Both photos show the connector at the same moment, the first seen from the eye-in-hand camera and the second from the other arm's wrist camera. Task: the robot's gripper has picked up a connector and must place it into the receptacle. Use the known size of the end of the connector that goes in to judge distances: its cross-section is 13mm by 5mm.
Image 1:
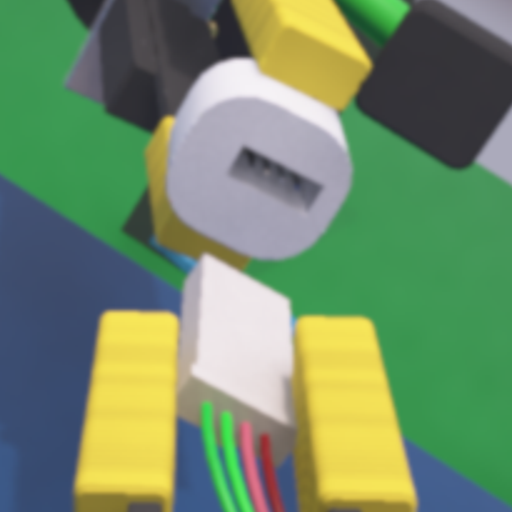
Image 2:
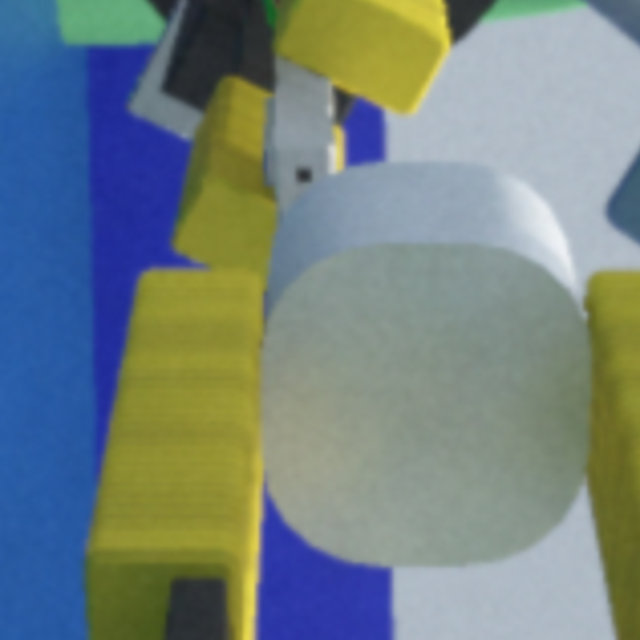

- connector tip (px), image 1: (236, 290)
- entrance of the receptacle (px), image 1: (275, 180)
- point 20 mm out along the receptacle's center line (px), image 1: (283, 242)
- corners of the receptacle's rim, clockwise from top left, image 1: (243, 144), (324, 186), (305, 215), (225, 175)
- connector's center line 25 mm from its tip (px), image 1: (235, 396)
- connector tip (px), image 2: (306, 216)
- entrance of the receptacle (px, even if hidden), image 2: (430, 287)
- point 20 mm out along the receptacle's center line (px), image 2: (421, 194)
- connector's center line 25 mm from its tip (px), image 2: (306, 127)
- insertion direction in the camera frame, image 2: [0.00, 0.29, -0.96]
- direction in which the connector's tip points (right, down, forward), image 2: [0.02, 0.27, -0.96]
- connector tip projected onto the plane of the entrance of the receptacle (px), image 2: (302, 302)
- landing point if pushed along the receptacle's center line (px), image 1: (233, 231)
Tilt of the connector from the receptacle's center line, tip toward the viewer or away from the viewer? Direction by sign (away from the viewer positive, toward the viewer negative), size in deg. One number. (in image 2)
-1
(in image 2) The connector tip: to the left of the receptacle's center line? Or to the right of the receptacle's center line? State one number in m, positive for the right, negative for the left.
-0.010
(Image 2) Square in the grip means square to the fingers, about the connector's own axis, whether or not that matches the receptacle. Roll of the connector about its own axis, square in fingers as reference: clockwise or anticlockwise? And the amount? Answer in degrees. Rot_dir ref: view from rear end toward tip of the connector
clockwise, 30°
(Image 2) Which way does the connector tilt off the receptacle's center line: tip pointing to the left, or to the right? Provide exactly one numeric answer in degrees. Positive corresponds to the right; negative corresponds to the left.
1
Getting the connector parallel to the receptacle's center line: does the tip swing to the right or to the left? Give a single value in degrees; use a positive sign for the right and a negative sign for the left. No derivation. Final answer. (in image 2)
-1
